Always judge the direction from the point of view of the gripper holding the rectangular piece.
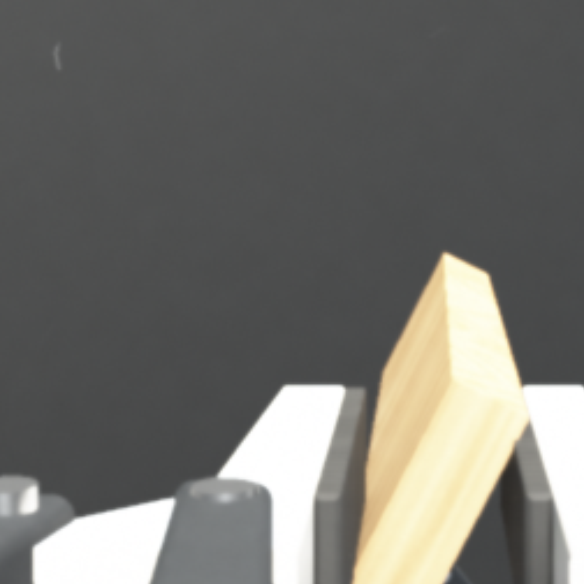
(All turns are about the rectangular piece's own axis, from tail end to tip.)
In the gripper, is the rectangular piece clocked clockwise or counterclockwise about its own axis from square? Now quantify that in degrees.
27° clockwise
